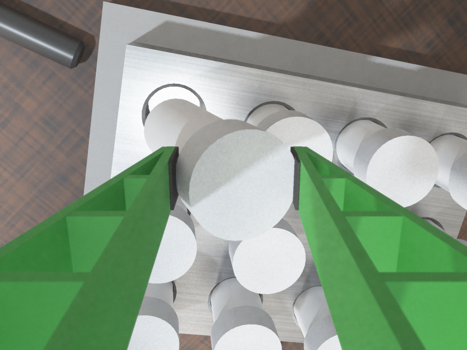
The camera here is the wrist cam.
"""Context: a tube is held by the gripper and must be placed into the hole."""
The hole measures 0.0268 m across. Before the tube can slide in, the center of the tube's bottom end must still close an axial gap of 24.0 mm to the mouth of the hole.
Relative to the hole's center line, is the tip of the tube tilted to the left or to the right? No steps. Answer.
Left
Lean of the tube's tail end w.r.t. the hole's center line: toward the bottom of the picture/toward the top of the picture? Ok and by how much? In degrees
0°
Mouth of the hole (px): (174, 116)
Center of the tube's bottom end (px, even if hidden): (175, 129)
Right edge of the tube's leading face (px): (202, 127)
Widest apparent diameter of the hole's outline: 59 px
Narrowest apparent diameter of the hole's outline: 57 px
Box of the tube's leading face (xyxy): [146, 101, 202, 157]
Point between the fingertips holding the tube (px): (234, 168)
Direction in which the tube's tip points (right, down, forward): [-0.36, -0.29, 0.88]
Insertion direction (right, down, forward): [-0.13, -0.31, 0.94]
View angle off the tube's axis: 19°
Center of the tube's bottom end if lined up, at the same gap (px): (175, 127)
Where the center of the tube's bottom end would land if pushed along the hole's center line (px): (174, 118)
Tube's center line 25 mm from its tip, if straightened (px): (175, 145)
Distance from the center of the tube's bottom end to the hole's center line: 1.0 mm
